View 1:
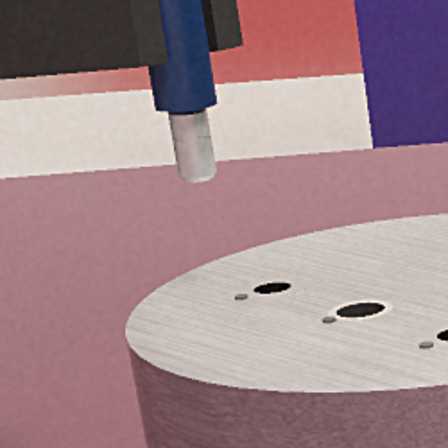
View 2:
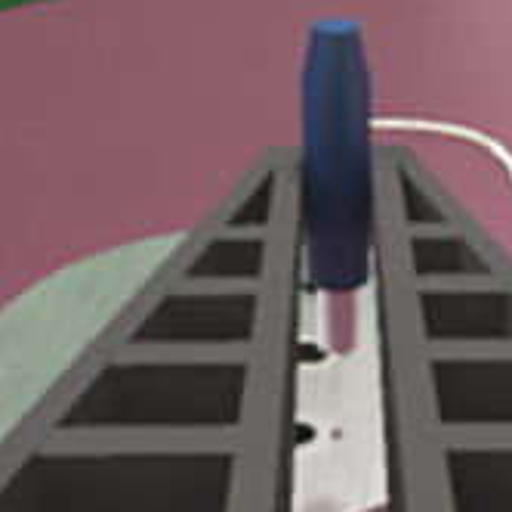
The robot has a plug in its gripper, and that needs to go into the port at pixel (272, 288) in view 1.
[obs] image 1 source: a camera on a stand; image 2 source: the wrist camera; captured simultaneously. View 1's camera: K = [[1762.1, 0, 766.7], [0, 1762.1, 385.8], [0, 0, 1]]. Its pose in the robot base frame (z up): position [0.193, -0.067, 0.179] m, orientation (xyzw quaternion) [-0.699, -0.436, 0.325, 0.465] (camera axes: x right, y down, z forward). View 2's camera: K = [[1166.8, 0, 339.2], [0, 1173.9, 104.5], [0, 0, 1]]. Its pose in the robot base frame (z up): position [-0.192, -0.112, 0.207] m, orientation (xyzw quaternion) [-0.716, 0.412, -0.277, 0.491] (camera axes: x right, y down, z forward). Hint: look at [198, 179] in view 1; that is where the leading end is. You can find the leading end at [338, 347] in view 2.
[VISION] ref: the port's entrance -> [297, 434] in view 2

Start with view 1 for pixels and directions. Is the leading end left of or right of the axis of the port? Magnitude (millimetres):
Left, 8.0 mm

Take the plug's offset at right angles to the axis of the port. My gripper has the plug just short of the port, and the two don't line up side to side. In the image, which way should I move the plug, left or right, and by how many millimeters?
Right, 8.0 mm

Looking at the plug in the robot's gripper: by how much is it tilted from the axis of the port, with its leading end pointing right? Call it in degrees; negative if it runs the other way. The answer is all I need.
0.0
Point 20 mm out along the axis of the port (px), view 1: [252, 160]
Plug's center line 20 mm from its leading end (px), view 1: [176, 44]
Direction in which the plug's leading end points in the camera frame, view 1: [0.05, 0.93, 0.36]
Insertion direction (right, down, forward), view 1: [0.05, 0.93, 0.36]
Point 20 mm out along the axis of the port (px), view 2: [294, 314]
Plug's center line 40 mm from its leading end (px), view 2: [335, 67]
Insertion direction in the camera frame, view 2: [0.01, 0.93, 0.37]
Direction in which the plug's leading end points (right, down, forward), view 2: [0.01, 0.93, 0.37]
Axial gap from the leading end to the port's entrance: 18.0 mm
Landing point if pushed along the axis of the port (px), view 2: [339, 457]
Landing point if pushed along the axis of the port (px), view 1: [217, 294]
